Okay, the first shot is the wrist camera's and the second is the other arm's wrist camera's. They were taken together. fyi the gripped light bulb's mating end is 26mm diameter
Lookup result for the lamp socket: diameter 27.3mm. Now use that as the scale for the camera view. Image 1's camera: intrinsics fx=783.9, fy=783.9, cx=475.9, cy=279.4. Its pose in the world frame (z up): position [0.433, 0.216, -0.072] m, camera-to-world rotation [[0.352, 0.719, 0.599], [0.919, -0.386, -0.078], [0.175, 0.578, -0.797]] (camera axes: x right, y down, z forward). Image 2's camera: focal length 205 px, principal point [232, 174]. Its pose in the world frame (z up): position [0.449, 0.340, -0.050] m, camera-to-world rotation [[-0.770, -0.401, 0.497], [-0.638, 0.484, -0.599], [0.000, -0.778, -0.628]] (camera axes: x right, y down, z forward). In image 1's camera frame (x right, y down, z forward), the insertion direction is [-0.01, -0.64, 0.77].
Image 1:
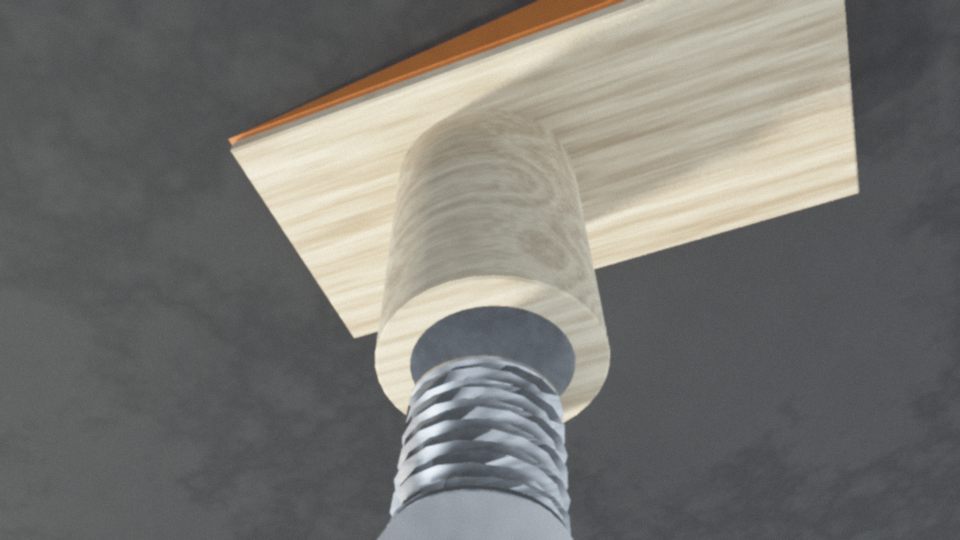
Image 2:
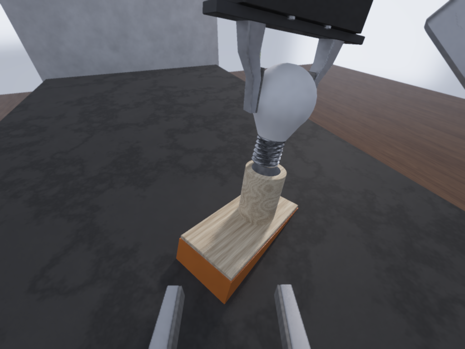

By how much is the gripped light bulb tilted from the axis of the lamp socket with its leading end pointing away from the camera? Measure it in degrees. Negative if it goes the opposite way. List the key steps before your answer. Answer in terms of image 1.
If it were straight, the gripped light bulb would be seen about 49° from end-on
It's seen about 48° from end-on
Its rear end leans 49 - 48 = 1° nearer to the camera, so its leading end points further from the camera
Answer: 1
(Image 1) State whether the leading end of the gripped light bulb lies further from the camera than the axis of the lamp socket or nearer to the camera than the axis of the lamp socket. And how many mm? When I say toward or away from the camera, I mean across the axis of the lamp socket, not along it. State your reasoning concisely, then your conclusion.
Image 1: leading end at [485, 407], lamp socket at [492, 367]
Image 2: leading end at [264, 161], lamp socket at [266, 168]
Let g be the gap along the axis, d the offset away from image 1's camera, and s the offset to the right in image 1
s ≈ -1.4 mm
In image 1 it looks 6.5 mm out along the axis: 0.72 g + 0.69 d + 0.01 s = 6.5
In image 2 it looks -2.5 mm across the axis (right is positive): -0.72 d - 0.7 s = -2.5
Solving: g = 4.4 mm, d = 4.8 mm
Answer: further, 4.8 mm
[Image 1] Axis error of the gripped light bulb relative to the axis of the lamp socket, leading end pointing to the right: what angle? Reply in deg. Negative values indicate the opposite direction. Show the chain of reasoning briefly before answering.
Leading end at [485, 407]
20 mm back along its center line: [480, 511]
If it were straight, that would be at [487, 513]
The difference has a component of 7.4 px to the left
At about 6.93 px/mm, that's 7.4 / 6.93 = 1.1 mm
Its rear end leans asin(1.1 / 20) = 3° that way, so its leading end points to the right
Answer: 3
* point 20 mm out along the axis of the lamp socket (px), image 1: [495, 467]
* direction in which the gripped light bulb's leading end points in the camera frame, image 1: [0.05, -0.62, 0.78]
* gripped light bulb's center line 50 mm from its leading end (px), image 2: [279, 108]
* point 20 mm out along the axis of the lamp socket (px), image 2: [270, 148]
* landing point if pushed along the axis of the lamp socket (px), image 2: [263, 166]
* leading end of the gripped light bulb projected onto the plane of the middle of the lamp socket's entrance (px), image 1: [485, 387]
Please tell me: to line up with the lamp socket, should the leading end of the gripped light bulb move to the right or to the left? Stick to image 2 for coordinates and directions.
right
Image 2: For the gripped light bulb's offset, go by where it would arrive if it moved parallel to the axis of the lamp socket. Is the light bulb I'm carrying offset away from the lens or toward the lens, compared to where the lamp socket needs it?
It's offset away from the lens.
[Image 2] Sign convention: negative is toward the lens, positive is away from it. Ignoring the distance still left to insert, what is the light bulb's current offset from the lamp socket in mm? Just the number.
4.3
